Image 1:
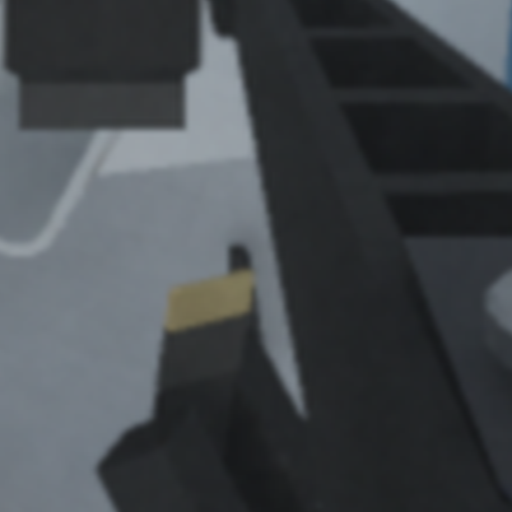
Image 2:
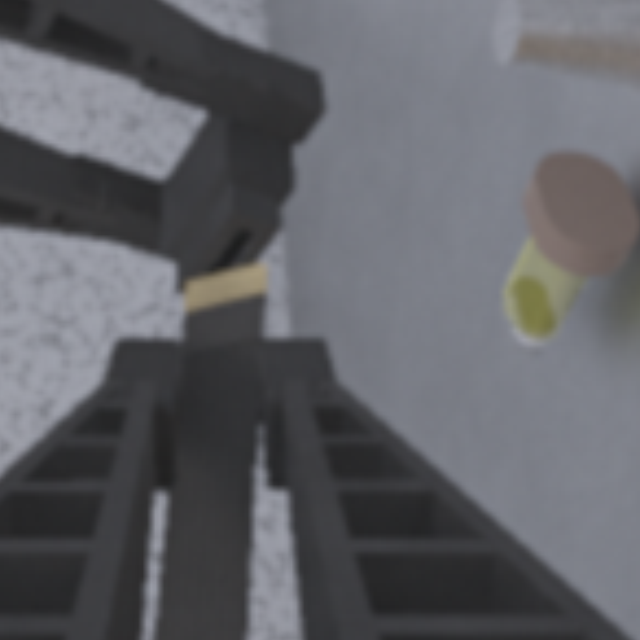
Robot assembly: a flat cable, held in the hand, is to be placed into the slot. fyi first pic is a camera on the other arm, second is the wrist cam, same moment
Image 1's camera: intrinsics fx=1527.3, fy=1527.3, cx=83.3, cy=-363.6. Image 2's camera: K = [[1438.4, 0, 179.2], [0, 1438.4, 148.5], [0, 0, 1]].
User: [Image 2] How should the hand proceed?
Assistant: Tilt the flat cable's tail end 4.1° right and 7.6° to the near side, pivoting on its tip. Twist it 35.6° counterclockwise, as seen from its tail end. Move the flat cable 12.2 mm to the far side. Then push it straight in.
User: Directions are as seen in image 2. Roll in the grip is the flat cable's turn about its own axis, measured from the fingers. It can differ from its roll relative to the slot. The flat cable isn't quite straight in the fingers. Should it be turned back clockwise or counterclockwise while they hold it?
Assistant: It should be turned back clockwise, 27.2 degrees.
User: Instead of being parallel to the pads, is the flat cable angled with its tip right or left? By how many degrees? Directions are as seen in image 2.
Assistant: 4.1° right
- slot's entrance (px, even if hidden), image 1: (102, 115)
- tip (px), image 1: (213, 279)
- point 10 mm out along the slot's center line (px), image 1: (102, 211)
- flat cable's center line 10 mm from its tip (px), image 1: (197, 377)
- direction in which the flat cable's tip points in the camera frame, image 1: [0.14, -0.99, -0.08]
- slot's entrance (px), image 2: (227, 261)
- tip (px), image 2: (226, 275)
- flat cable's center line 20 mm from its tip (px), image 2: (215, 426)
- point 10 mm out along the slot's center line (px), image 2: (228, 319)
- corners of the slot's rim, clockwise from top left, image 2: (240, 229), (256, 235), (214, 291), (199, 286)
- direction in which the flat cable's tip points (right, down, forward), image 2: [0.08, -0.75, 0.66]
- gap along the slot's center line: 14.2 mm
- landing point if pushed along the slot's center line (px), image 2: (225, 191)
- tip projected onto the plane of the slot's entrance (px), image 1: (213, 138)
